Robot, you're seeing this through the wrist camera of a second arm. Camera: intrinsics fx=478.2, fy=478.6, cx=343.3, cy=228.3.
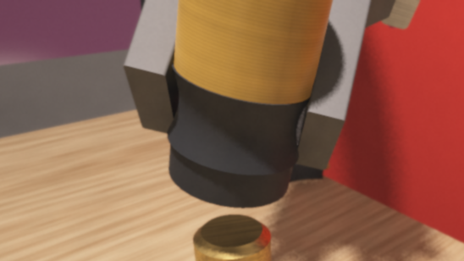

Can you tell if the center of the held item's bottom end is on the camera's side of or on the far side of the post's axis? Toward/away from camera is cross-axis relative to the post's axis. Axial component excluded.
far side
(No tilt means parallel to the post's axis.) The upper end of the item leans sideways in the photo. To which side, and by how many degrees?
Right, 11°
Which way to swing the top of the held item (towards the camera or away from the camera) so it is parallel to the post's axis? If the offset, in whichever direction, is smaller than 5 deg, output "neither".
neither
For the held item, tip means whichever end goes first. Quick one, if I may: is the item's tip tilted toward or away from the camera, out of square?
Away
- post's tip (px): [232, 229]
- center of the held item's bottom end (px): [230, 176]
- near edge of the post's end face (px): [233, 247]
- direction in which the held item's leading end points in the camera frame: [-0.26, 0.81, 0.53]
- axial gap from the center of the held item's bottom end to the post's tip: 13.3 mm
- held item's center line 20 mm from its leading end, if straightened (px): [224, 89]
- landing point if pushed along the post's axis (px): [233, 225]
